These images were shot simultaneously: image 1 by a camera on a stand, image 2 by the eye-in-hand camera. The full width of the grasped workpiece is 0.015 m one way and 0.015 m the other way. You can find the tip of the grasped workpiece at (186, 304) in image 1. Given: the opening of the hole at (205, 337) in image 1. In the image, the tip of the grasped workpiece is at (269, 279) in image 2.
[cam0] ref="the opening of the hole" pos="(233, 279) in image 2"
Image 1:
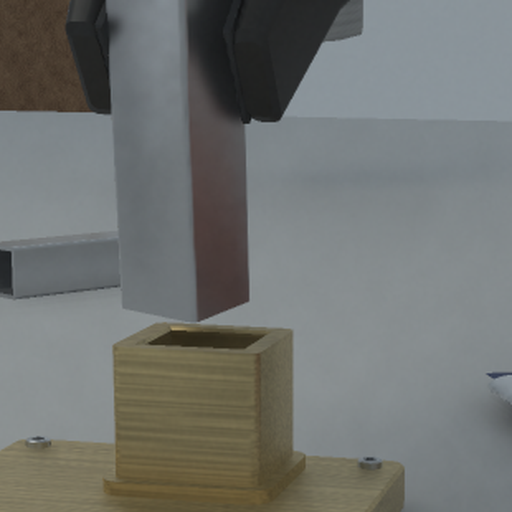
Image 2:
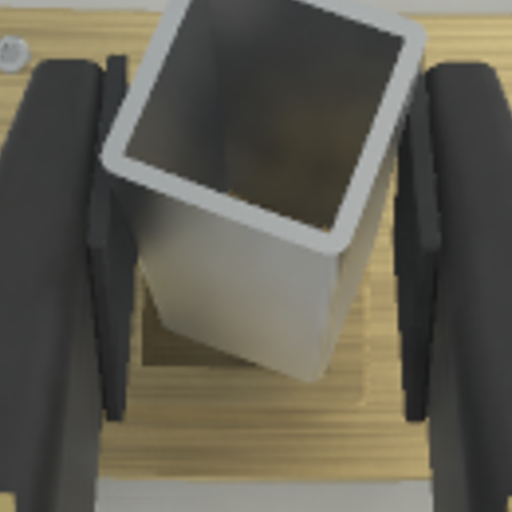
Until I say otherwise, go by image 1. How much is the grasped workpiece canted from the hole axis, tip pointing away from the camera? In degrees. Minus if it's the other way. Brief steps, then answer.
If it were straight, the grasped workpiece would be seen about 81° from end-on
It's seen about 73° from end-on
Its tail end leans 81 - 73 = 8° closer to the camera, so its tip points farther from the camera
So: 8
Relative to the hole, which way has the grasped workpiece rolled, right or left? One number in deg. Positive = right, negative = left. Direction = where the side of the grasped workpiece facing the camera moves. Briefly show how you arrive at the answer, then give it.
Across its tip, its midline runs from (149, 296) to (224, 311)
Matched to the hole, that would run from (141, 301) to (232, 307)
So it's rolled about 21° left
So: -21
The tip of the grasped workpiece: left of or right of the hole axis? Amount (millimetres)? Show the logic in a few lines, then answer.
Tip at (186, 304), hole at (205, 337)
Gap along the axis ≈ 5.2 mm
Pushed straight in, it lands at (186, 336)
Its miss has a component of 18.7 px left
Scale that way ≈ 6.33 px/mm
Offset = 18.7 / 6.33 = 3.0 mm
So: left, 3.0 mm
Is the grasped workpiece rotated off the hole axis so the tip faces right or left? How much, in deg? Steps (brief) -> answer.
Tip at (186, 304)
30 mm back along its center line: (178, 114)
If it were straight, that would be at (183, 110)
The difference has a component of 4.6 px left
At about 6.58 px/mm, that's 4.6 / 6.58 = 0.7 mm
Its tail end leans asin(0.7 / 30) = 1° that way, so its tip points right
So: right, 1°
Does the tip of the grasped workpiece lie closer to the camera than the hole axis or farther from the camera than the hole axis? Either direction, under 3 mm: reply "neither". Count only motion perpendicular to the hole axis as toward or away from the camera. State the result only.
neither
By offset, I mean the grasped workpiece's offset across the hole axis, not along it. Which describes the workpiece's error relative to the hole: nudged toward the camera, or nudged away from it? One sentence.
It's nudged away from the camera.
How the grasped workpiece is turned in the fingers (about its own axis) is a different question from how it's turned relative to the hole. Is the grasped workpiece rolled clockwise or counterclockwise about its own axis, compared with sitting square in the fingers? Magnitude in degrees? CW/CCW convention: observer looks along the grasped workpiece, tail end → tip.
clockwise, 21°
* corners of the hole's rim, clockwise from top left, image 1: (139, 343), (171, 326), (268, 331), (241, 348)
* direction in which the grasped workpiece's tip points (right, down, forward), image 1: [-0.01, 0.92, 0.39]
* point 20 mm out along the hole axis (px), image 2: (231, 266)
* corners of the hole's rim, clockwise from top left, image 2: (144, 189), (323, 192), (324, 367), (141, 365)
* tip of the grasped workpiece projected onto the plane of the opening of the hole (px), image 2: (268, 282)
